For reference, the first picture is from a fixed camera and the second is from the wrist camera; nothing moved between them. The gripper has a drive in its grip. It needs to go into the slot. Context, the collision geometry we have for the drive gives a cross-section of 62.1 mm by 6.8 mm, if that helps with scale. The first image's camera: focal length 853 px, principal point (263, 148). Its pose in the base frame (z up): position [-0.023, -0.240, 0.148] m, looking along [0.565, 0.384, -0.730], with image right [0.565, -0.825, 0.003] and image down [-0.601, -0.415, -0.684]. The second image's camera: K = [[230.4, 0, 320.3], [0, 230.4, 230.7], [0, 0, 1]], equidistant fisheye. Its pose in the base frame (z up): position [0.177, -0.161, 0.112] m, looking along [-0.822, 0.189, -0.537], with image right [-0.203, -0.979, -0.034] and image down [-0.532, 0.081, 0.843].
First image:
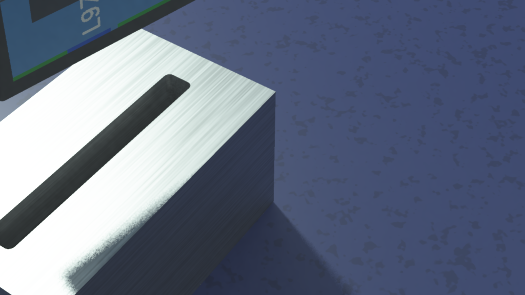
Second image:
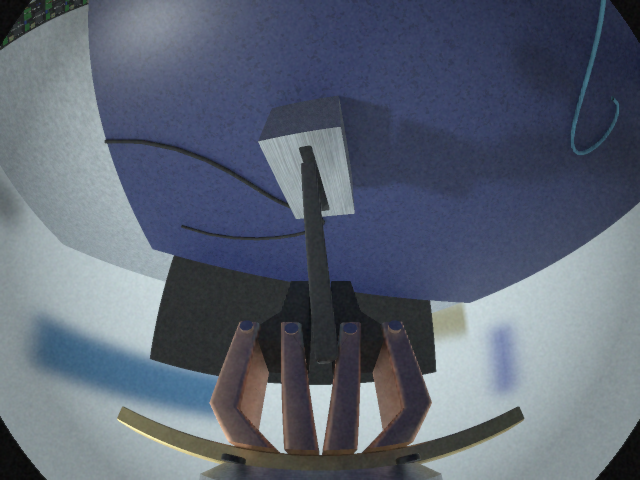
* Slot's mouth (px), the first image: (96, 153)
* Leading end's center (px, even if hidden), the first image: (117, 31)
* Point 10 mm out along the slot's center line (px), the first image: (90, 123)
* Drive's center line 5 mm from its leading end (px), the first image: (116, 14)
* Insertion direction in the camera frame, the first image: [0.00, 0.68, 0.73]
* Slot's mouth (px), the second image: (316, 182)
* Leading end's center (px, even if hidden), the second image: (310, 204)
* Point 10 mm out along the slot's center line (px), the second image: (315, 193)
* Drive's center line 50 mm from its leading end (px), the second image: (317, 289)
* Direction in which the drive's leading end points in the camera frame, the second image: [-0.10, -0.83, 0.55]
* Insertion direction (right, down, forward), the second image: [0.03, -0.84, 0.54]
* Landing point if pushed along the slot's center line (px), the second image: (312, 169)
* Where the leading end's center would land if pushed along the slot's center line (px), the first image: (131, 123)
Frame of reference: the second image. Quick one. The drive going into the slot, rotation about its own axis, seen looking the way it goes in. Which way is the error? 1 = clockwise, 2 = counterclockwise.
1
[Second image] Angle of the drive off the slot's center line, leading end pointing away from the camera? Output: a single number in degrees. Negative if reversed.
2
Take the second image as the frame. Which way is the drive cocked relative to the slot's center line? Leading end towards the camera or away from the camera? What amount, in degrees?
Away, 2 degrees
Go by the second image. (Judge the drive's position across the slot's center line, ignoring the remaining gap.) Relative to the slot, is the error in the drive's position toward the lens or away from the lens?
Toward the lens
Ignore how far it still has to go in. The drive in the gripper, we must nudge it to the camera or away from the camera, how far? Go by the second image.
Away from the camera, 11.8 mm.
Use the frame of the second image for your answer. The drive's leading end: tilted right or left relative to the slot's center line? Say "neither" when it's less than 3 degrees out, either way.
Left
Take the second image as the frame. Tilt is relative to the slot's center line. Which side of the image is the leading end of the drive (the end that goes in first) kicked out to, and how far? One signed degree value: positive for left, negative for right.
7°
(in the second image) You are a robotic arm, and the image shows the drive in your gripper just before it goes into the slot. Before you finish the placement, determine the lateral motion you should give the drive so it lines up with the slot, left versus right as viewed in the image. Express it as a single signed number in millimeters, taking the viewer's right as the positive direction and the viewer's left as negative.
+3.0 mm
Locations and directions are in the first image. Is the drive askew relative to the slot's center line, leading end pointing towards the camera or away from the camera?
Away
